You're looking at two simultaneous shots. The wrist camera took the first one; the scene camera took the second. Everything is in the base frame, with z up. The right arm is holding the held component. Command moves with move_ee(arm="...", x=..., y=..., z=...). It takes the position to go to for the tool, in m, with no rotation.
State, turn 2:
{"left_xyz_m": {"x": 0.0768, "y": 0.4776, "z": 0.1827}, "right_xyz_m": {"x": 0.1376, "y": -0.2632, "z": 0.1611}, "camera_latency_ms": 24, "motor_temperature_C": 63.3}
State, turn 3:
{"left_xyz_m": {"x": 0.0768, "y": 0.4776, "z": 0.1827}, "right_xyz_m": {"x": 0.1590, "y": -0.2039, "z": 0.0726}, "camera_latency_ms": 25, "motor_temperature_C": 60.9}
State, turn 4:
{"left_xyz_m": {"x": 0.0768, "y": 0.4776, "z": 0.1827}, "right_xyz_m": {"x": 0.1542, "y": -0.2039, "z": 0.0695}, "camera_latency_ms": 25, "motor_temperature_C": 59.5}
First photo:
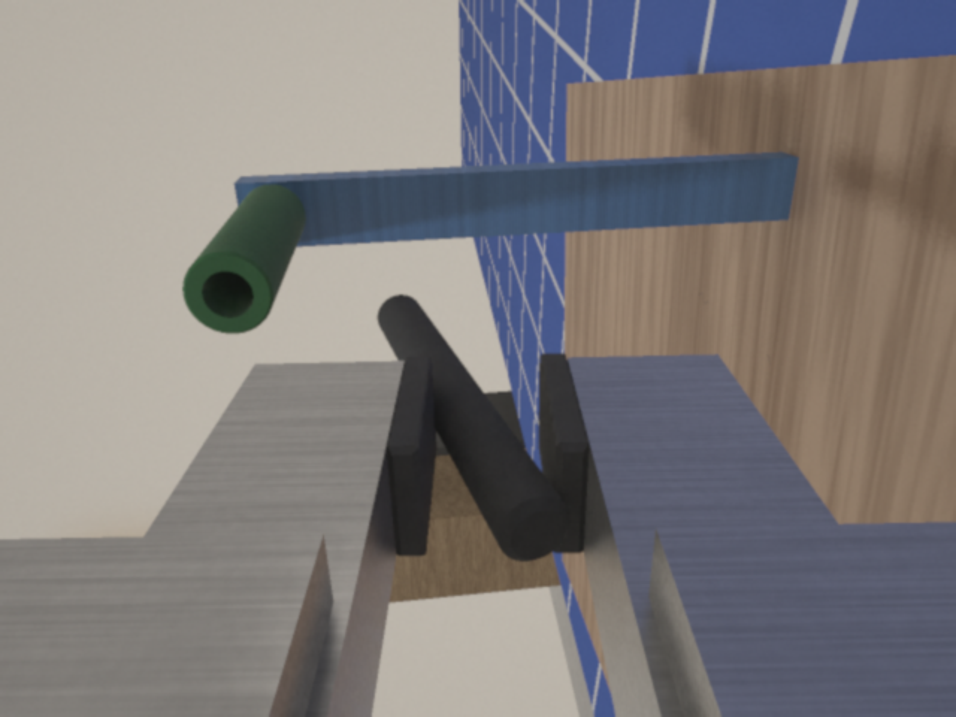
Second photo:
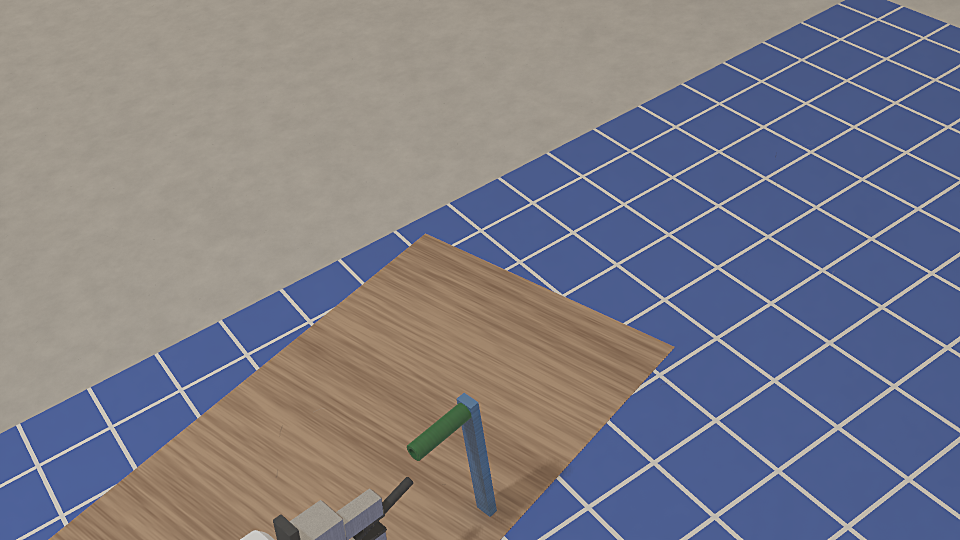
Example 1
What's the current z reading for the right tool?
0.0695 m
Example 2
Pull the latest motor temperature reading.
59.5 C
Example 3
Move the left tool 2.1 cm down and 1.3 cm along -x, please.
move_ee(arm="left", x=0.0638, y=0.4776, z=0.1617)
